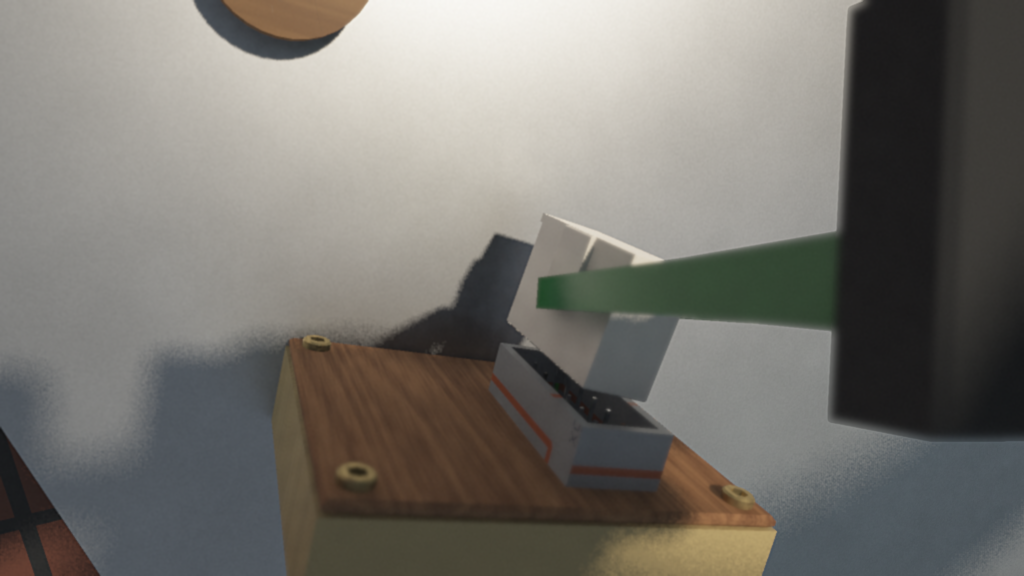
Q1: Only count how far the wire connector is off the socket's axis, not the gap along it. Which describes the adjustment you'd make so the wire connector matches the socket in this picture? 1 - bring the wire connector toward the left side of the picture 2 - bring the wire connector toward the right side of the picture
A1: 2
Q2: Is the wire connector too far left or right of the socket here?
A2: left
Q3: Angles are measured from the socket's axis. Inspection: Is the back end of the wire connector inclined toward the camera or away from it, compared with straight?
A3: The back end is inclined 3.0° away from the camera.
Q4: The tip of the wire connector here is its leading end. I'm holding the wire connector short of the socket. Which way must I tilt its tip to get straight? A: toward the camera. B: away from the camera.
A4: B
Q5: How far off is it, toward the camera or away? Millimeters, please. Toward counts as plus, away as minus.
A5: -5 mm
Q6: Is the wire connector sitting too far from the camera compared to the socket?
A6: Yes
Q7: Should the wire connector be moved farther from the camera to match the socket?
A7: No
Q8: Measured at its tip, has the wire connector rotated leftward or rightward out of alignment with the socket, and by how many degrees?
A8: Leftward, 5.4°
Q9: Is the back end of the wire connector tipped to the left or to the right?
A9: right
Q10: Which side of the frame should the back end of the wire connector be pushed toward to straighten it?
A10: Left
